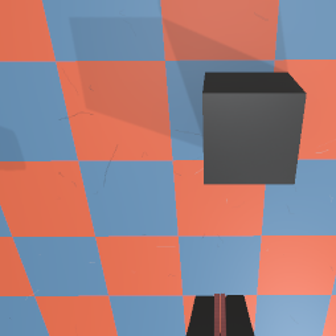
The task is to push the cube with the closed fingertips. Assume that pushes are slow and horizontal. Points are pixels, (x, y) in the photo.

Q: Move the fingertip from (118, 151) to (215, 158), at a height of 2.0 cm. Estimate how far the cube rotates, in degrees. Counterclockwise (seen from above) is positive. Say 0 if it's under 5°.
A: 11
